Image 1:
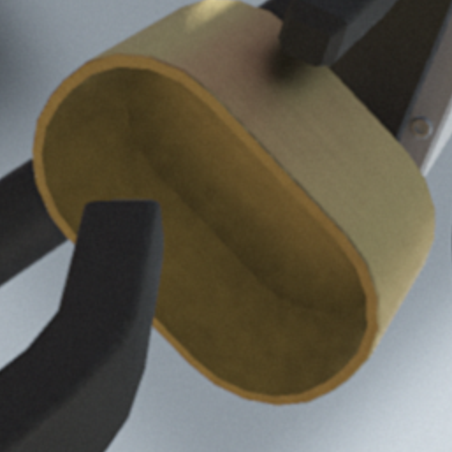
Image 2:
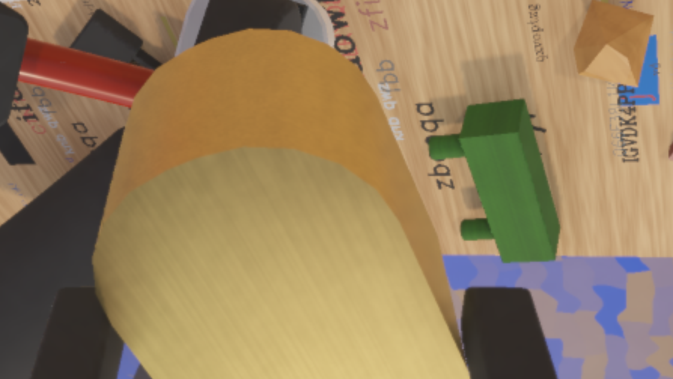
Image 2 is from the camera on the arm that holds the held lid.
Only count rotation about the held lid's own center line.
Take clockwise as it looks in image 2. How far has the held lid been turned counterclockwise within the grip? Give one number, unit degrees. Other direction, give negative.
+24

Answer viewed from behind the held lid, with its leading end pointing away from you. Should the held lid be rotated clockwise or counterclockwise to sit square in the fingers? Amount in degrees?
clockwise, 24°

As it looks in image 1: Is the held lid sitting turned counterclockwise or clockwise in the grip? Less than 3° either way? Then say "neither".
clockwise
